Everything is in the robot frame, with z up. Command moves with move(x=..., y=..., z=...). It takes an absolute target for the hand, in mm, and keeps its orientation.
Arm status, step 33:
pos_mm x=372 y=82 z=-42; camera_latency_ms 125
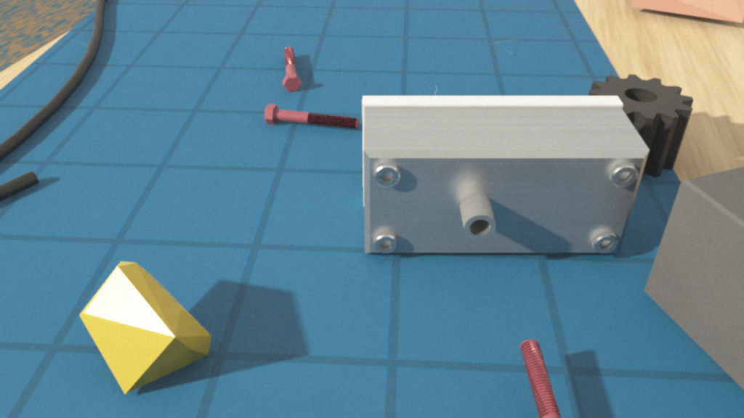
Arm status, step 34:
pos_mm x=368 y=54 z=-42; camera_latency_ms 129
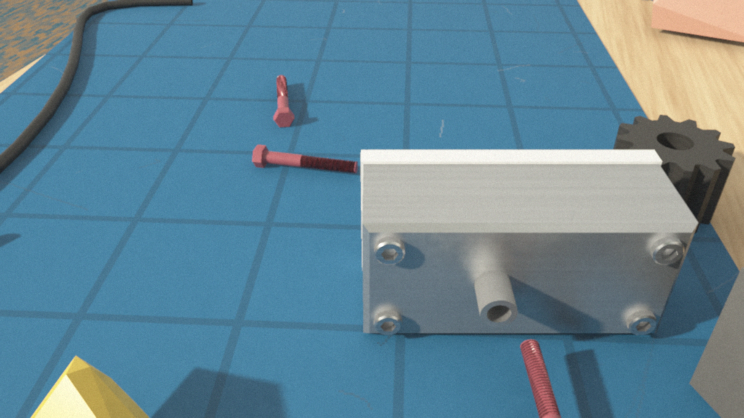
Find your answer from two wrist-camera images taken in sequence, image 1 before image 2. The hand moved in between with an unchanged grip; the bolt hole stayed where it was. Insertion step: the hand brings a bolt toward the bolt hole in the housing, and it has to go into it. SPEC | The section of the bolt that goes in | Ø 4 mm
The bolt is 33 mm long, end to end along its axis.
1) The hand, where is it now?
x=368 y=54 z=-42
